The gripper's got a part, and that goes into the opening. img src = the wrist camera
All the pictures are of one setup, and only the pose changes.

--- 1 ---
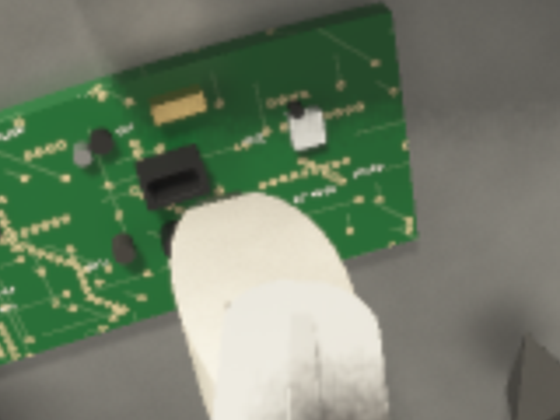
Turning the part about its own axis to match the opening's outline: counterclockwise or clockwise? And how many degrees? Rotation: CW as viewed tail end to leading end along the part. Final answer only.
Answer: counterclockwise, 3.1 deg

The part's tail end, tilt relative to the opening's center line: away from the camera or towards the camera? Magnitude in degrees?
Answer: towards, 1.5 deg

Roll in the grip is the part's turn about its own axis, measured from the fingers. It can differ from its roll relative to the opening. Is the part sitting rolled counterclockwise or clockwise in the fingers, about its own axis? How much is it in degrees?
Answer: counterclockwise, 10.8 deg
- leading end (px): (219, 205)
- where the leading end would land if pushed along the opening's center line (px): (209, 175)

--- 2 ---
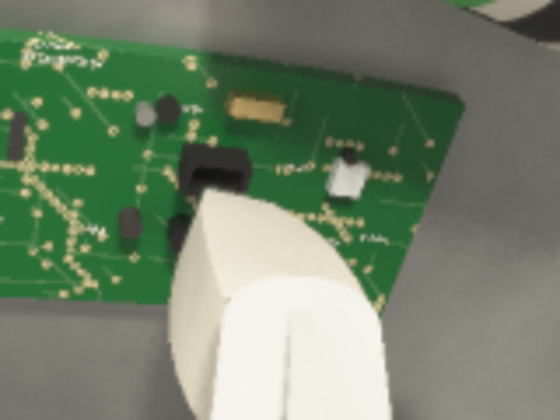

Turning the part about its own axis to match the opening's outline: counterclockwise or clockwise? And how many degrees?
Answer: counterclockwise, 6.9 deg

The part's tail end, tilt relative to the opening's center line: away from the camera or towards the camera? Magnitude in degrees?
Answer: 0.0 deg

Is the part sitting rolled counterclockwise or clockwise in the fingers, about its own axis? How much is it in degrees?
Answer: clockwise, 18.7 deg
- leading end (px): (224, 200)
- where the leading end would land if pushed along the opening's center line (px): (217, 180)

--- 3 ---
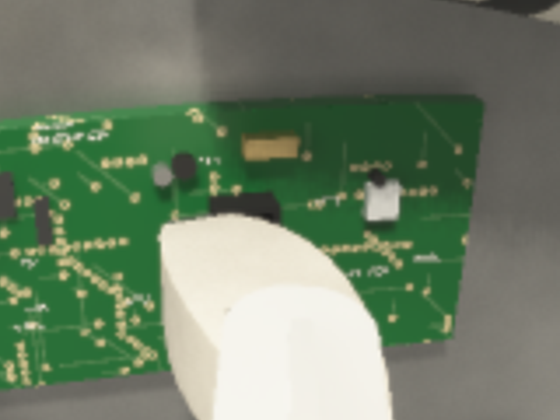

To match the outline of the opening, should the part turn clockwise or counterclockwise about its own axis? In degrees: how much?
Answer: 0.0 deg

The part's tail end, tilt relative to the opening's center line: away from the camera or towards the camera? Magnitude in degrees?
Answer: away, 4.3 deg

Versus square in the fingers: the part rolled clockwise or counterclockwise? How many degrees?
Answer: clockwise, 1.1 deg
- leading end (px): (188, 227)
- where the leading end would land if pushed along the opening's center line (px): (187, 225)

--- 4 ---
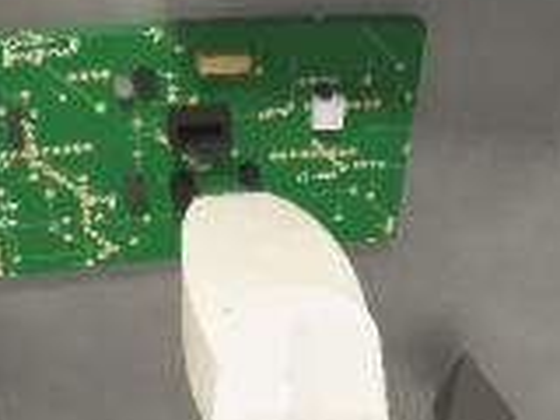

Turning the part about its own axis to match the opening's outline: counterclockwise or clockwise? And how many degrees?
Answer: 0.0 deg

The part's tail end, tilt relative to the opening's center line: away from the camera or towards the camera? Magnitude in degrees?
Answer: 0.0 deg

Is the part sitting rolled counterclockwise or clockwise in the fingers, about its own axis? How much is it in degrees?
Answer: 0.0 deg
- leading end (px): (224, 198)
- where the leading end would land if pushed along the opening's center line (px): (202, 135)

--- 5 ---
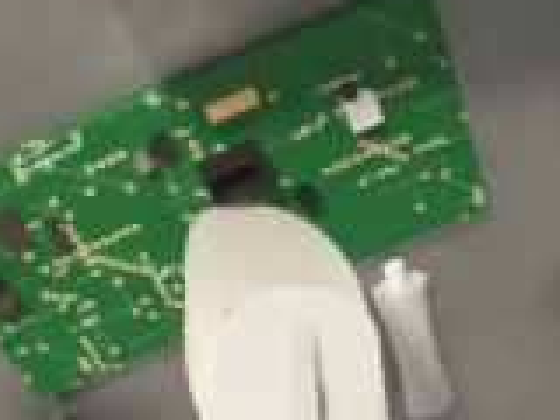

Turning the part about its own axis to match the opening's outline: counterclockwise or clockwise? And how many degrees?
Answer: counterclockwise, 24.3 deg

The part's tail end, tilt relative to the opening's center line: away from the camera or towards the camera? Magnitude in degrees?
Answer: towards, 2.7 deg

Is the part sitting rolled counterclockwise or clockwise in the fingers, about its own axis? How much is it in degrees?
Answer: clockwise, 1.6 deg
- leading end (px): (232, 214)
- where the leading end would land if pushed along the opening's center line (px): (223, 188)

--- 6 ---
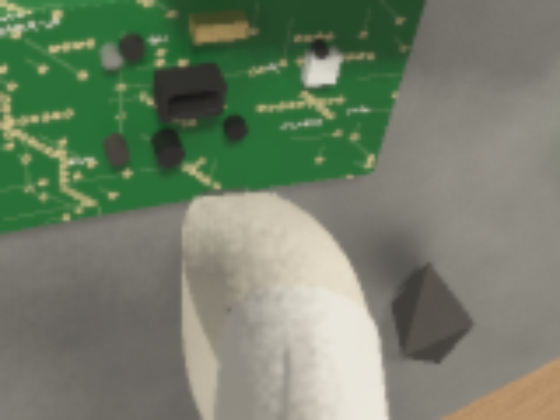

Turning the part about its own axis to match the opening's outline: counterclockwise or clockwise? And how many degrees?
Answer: clockwise, 0.5 deg

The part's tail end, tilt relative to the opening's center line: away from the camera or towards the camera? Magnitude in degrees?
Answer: towards, 16.7 deg

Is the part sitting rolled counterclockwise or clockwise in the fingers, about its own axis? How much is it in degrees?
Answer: 0.0 deg
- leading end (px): (224, 198)
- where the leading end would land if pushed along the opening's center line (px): (195, 126)

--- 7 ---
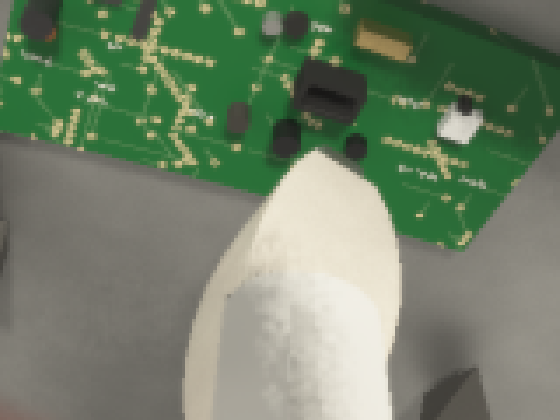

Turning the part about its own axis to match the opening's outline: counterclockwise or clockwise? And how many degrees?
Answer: counterclockwise, 9.2 deg

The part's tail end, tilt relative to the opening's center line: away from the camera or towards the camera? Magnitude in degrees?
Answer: towards, 4.6 deg

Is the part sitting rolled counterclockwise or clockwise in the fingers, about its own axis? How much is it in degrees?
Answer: clockwise, 28.5 deg
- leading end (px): (337, 162)
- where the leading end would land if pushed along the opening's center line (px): (336, 104)
